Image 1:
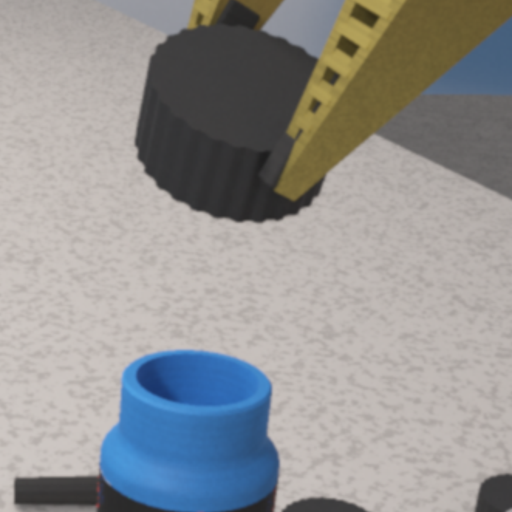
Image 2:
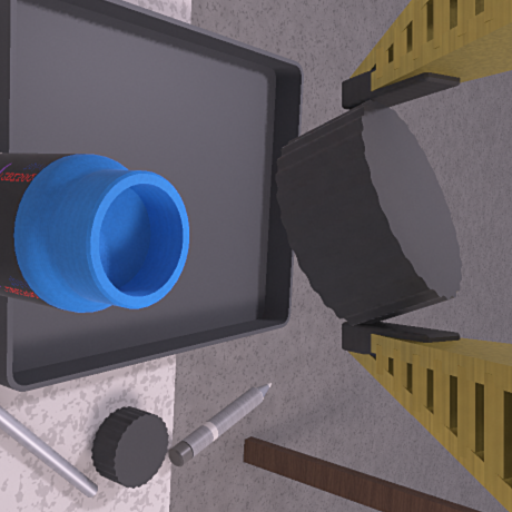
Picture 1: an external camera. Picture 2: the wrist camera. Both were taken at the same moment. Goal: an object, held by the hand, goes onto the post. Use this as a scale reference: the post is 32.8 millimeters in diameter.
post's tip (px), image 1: (197, 378)
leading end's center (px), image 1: (230, 156)
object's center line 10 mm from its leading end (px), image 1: (241, 115)
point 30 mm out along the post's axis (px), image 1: (209, 247)
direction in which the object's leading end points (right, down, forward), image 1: [-0.25, 0.63, 0.73]
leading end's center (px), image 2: (334, 230)
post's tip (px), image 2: (144, 240)
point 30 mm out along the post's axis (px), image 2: (244, 252)
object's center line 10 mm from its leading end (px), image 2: (380, 211)
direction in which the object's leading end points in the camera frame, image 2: [-0.80, 0.33, 0.50]
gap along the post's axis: 51.0 mm
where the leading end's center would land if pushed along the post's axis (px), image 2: (146, 214)
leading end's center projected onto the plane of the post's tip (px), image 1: (208, 391)
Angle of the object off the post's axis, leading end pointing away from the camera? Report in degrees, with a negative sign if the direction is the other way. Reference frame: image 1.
24
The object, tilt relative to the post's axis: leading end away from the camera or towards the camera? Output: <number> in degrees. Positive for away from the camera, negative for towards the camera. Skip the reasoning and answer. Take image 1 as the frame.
24
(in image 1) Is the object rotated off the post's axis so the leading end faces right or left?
left
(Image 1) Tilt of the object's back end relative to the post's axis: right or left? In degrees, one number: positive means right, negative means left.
8
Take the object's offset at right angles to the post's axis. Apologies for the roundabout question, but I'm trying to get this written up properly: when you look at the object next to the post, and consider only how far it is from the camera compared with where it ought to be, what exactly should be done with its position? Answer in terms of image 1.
Move it farther from the camera
